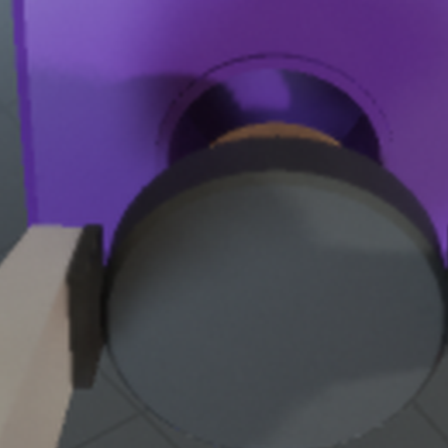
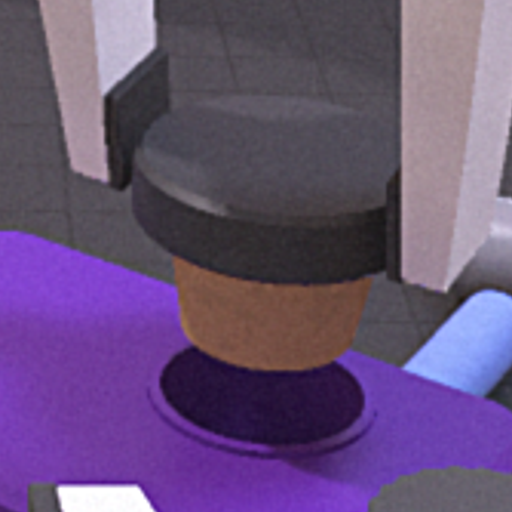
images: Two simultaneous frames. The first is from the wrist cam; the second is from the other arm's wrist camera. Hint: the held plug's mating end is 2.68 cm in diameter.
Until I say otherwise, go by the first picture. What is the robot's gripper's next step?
It's lined up and straight, so guide it straight in.
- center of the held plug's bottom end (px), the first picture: x=275, y=205
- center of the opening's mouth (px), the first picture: x=274, y=165
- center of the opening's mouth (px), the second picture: x=261, y=389
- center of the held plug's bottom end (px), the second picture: x=266, y=325
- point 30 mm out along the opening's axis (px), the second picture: x=280, y=186
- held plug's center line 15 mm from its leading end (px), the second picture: x=276, y=224
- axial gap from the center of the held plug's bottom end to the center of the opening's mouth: 9.6 mm
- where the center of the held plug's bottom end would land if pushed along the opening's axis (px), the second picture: x=260, y=388
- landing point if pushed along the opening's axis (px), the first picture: x=275, y=165
